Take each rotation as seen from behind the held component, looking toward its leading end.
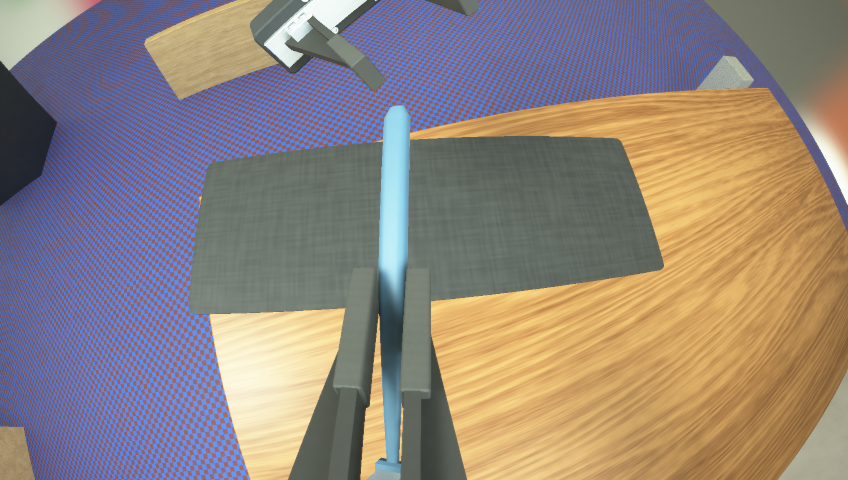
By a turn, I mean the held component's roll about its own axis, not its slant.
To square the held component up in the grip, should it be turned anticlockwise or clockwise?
clockwise
